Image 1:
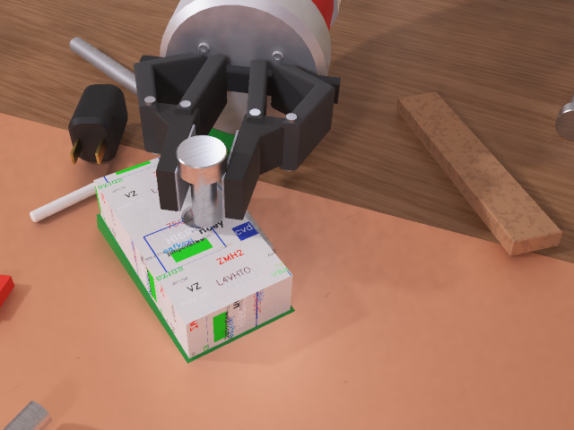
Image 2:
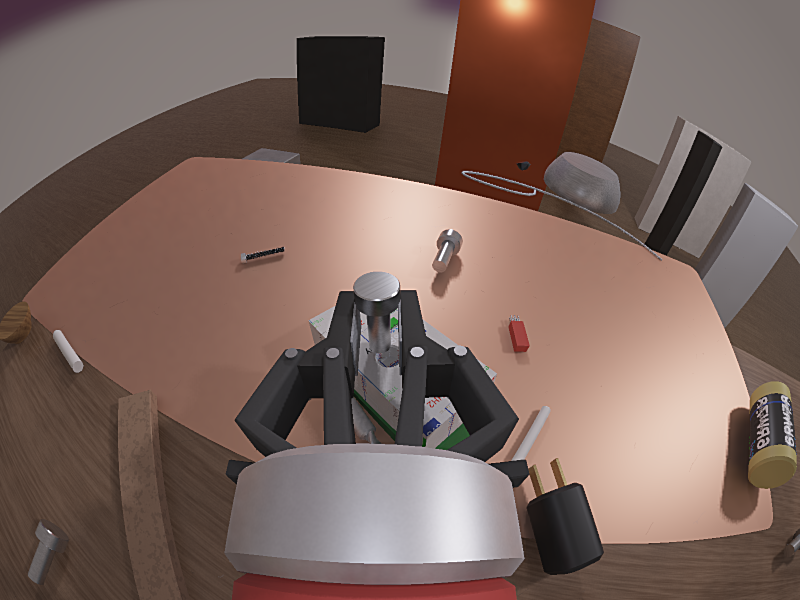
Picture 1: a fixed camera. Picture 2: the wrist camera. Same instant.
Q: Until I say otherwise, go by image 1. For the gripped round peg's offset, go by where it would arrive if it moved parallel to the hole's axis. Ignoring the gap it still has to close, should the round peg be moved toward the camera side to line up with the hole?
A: No
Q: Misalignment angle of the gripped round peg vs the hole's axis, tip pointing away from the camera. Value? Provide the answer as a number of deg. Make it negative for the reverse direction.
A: 0.0
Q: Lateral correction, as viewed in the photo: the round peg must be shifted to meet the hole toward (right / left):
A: Left
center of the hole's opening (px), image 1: (198, 215)
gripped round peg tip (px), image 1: (205, 218)
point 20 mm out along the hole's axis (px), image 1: (196, 180)
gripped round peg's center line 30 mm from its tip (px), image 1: (202, 163)
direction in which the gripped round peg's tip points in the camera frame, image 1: [-0.03, 0.70, 0.71]
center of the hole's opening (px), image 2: (388, 355)
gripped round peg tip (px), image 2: (380, 345)
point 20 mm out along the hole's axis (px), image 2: (387, 326)
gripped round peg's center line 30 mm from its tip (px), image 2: (377, 296)
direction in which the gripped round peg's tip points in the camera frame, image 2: [0.00, 0.75, 0.66]
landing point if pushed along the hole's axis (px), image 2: (380, 349)
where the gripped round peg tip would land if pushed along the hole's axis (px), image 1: (206, 224)
